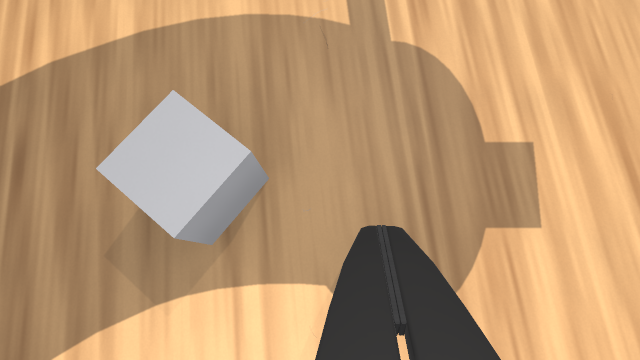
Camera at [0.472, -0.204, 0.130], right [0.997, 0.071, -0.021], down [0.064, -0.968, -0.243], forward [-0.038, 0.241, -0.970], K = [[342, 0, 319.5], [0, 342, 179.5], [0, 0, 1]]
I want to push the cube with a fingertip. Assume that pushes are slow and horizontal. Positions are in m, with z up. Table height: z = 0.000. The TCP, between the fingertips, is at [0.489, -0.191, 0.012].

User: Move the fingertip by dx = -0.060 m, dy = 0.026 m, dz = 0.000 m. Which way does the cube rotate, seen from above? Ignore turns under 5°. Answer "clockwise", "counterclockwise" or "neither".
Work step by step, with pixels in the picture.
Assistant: The push goes from [380, 230] to [216, 146].
In the picture, it goes mostly left.
The center of mass is at [194, 174]. Projected to the push's height, it's at [198, 177].
The push's line passes above the center of mass.
Pushing left, above the center of mass, turns it counterclockwise.
Answer: counterclockwise
